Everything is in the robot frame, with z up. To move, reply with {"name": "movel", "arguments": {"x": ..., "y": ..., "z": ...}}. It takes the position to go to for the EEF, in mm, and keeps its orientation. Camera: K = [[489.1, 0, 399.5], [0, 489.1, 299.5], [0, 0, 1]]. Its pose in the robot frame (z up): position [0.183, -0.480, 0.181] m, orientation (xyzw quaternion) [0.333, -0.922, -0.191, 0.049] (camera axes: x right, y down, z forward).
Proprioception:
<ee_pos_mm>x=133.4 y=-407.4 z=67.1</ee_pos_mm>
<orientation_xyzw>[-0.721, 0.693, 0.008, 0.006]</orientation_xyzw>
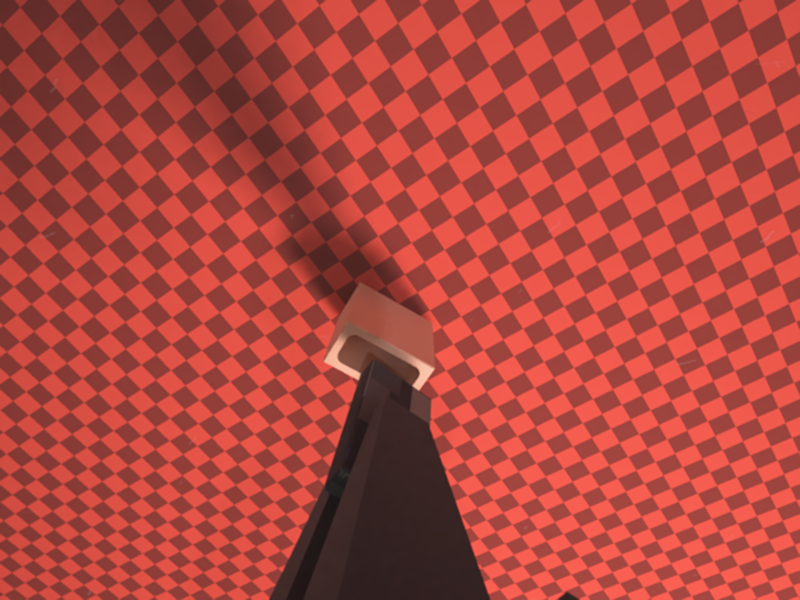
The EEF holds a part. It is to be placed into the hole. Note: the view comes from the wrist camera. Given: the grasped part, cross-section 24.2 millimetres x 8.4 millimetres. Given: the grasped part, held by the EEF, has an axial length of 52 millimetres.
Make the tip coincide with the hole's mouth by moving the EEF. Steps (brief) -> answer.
Now at x=133.4 y=-407.4 z=67.1
Move by x=7.3 y=0.9 z=-7.6
x: 133.4 + 7.3 = 140.7
y: -407.4 + 0.9 = -406.5
z: 67.1 - 7.6 = 59.5
So: {"name": "movel", "arguments": {"x": 140.7, "y": -406.5, "z": 59.5}}
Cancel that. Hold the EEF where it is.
{"name": "movel", "arguments": {"x": 133.4, "y": -407.4, "z": 67.1}}
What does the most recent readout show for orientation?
[-0.721, 0.693, 0.008, 0.006]
